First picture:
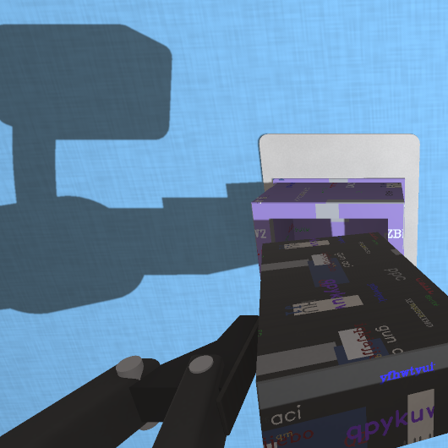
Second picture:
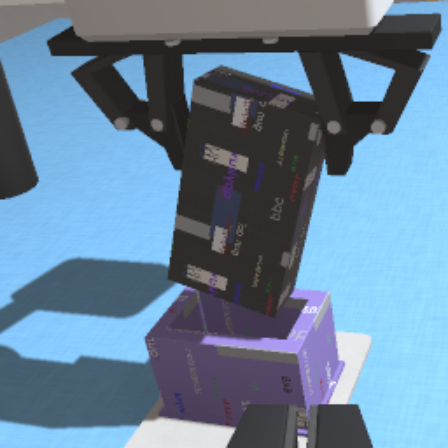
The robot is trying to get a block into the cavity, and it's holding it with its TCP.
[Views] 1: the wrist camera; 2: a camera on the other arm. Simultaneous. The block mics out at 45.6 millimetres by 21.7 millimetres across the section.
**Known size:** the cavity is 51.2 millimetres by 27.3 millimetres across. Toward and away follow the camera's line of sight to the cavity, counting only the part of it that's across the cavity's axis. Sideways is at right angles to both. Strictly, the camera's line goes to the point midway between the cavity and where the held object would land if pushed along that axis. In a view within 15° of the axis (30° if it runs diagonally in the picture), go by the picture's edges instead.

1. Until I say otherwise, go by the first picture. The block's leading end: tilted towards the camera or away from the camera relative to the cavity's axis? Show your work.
Leading end at (324, 263)
50 mm back along its center line: (350, 322)
If it were straight, that would be at (294, 341)
The difference has a component of 29.2 px towards the camera
At about 3.08 px/mm, that's 29.2 / 3.08 = 9.5 mm
Its tail end leans asin(9.5 / 50) = 11° that way, so its leading end points away from the camera
Answer: away

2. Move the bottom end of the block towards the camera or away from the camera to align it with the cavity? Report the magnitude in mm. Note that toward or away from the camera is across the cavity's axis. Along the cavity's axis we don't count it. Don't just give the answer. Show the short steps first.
The first picture: leading end at (324, 263), cavity at (330, 247)
The second picture: leading end at (231, 285), cavity at (239, 313)
Let g be the gap along the axis, d the offset away from the first picture's camera, and s the offset to the right in the first picture
s ≈ 0.0 mm
In the first picture it looks 6.6 mm out along the axis: 0.41 g + 0.91 d = 6.6
In the second picture it looks 11.4 mm out along the axis: 0.83 g - 0.34 d - 0.44 s = 11.4
Solving: g = 14.1 mm, d = 0.9 mm
Answer: towards, 0.9 mm

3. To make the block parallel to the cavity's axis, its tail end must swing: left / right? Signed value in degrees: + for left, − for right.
+15
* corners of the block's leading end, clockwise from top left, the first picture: (262, 243), (377, 231), (378, 280), (267, 296)
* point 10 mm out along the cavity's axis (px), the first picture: (326, 257)
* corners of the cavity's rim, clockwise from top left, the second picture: (197, 290), (308, 299), (286, 339), (167, 327)
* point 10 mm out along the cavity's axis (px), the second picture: (235, 293)
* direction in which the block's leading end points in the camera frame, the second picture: [-0.22, 0.86, 0.46]
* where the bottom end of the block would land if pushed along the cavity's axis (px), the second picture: (237, 314)
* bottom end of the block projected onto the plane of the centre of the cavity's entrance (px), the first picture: (329, 249)

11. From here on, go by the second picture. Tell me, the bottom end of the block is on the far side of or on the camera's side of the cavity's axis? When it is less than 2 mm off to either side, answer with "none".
none
